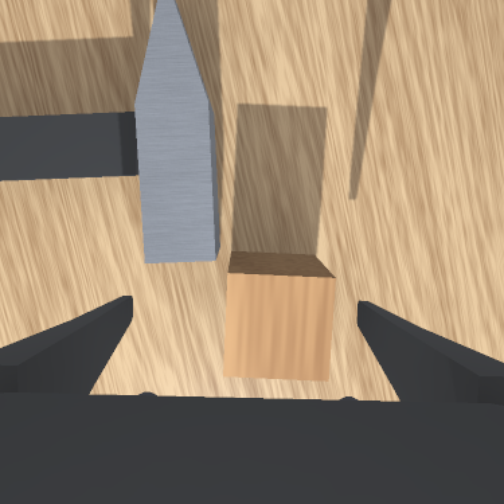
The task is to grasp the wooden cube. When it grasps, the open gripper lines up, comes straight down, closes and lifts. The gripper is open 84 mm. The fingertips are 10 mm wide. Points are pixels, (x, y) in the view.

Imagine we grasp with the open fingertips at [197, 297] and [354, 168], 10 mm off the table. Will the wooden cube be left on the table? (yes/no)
yes
